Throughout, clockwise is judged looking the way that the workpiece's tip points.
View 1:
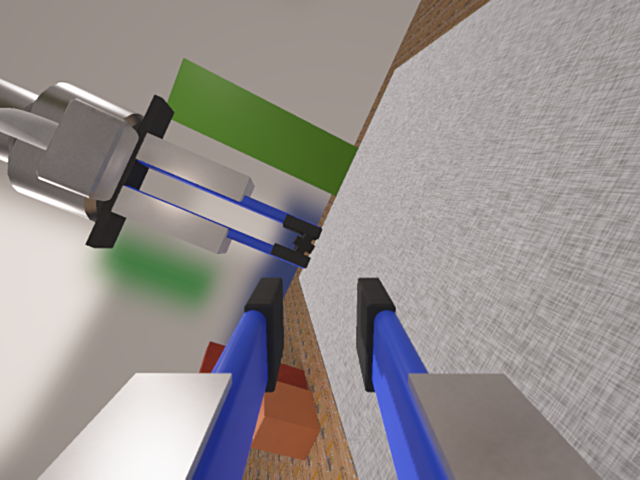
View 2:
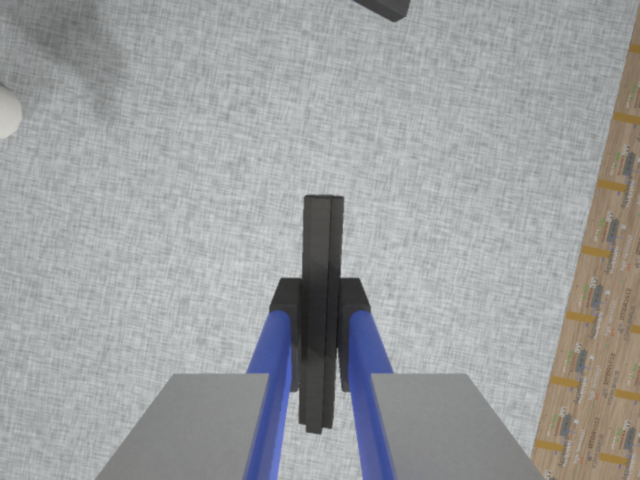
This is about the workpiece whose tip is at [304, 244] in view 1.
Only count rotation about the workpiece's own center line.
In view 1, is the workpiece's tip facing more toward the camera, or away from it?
Toward

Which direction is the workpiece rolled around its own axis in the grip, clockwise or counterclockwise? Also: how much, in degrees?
9 degrees counterclockwise

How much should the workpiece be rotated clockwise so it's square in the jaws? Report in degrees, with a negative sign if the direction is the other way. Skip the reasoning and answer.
9
